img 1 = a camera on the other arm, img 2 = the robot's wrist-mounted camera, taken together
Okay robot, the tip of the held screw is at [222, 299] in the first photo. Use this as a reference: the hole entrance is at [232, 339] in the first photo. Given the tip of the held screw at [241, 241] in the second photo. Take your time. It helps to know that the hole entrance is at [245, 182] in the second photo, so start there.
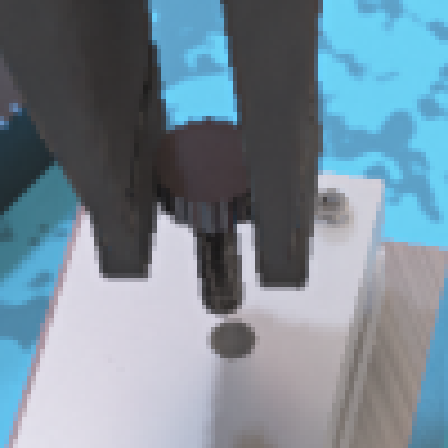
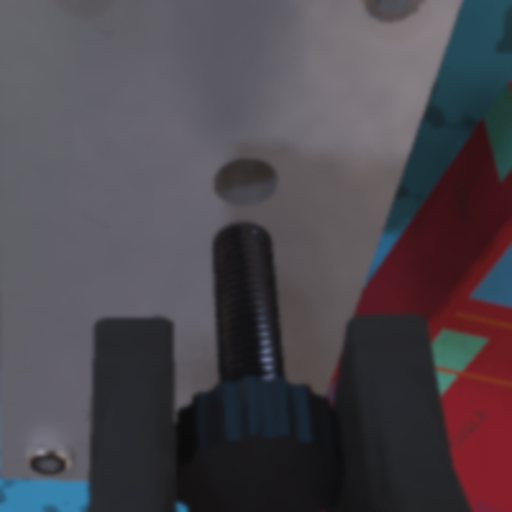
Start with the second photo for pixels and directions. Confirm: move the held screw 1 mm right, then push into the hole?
Yes. It's already straight, so go ahead.

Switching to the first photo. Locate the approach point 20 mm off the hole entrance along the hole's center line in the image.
[221, 233]

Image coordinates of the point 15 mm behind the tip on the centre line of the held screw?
[214, 214]

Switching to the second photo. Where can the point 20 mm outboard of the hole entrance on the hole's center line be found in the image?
[259, 367]

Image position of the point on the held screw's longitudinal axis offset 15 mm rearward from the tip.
[252, 385]

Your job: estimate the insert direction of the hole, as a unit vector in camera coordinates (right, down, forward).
[0.00, -0.78, 0.62]

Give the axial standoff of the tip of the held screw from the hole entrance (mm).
7

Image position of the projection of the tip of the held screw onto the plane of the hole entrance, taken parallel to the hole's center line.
[237, 179]

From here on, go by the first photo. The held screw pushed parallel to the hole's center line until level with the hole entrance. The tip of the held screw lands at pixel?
[226, 336]
